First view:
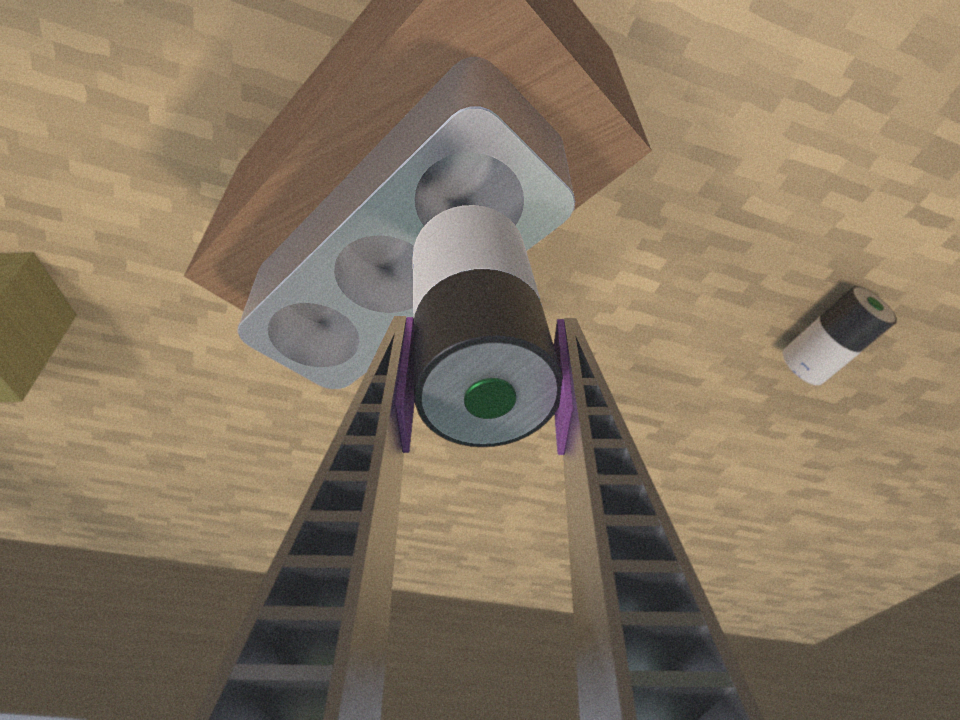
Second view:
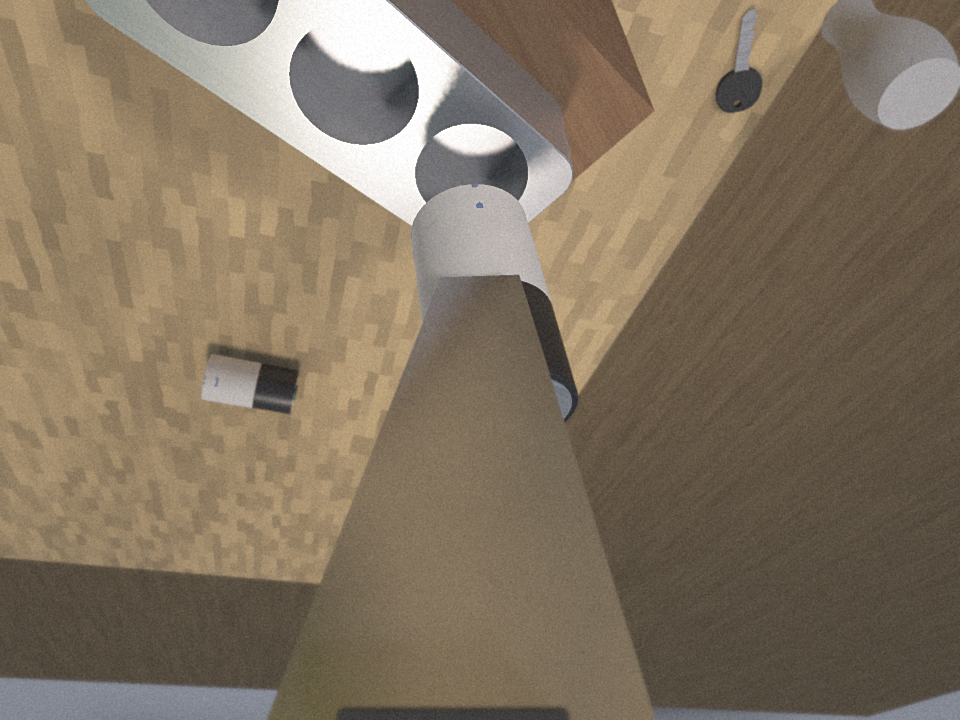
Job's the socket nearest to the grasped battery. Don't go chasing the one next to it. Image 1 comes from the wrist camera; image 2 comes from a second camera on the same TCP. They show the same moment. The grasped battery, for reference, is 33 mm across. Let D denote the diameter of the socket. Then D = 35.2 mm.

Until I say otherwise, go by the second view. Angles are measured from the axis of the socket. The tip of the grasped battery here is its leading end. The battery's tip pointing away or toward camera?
toward
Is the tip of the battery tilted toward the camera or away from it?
toward
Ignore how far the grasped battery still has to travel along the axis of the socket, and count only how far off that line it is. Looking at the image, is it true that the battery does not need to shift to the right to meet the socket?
No
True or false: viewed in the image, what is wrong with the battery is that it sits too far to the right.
False
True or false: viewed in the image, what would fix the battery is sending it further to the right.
True
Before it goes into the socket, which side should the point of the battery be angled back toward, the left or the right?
It should be angled back toward the right.
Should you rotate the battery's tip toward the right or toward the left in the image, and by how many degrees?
Toward the right, 8°
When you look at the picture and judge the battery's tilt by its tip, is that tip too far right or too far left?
The tip is too far left.
